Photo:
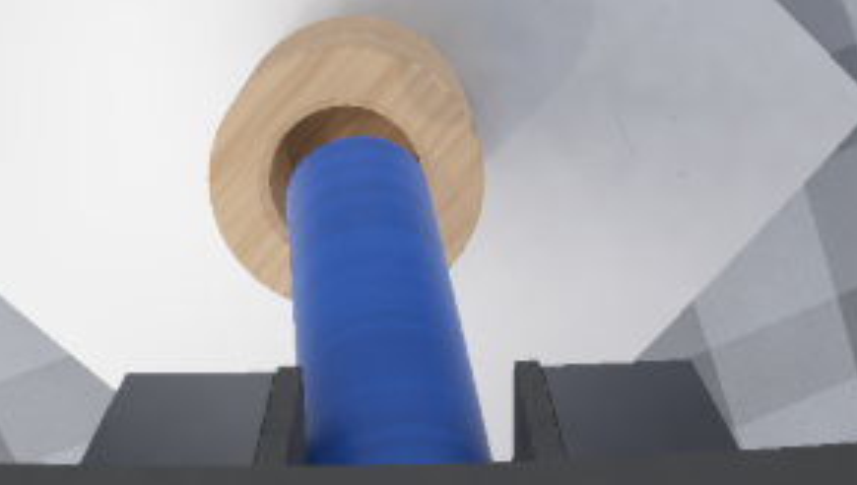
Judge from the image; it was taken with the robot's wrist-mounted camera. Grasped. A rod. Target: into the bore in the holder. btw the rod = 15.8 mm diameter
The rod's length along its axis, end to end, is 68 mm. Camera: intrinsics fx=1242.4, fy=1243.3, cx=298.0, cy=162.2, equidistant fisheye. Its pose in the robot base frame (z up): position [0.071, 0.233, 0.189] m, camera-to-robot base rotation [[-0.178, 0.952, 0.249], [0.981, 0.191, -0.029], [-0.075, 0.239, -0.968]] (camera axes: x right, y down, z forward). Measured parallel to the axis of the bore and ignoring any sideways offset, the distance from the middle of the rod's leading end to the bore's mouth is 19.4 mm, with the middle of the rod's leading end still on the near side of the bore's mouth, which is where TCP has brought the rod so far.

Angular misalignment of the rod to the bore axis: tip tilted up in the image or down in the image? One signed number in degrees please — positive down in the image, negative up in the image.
-17

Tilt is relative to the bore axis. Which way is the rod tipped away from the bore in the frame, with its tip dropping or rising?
rising

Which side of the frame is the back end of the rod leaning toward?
Right

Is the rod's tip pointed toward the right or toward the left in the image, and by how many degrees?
Toward the left, 6°

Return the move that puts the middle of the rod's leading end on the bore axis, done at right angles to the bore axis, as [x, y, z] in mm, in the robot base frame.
[3.7, -1.5, 0.0]

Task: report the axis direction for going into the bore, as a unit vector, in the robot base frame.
[0.00, 0.00, -1.00]

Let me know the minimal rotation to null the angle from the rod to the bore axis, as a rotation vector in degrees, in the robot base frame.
[9, -15, 0]

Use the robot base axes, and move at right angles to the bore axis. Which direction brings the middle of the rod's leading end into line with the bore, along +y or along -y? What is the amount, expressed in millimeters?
1.5 mm -y
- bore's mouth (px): (345, 183)
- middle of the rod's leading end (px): (358, 199)
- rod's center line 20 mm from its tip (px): (374, 309)
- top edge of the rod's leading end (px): (360, 136)
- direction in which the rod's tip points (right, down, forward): [-0.04, -0.51, 0.86]
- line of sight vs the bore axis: 15°
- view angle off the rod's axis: 33°
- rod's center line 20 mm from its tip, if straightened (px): (352, 255)
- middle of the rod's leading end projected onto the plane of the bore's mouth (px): (362, 157)
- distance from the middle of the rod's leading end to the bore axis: 4.0 mm
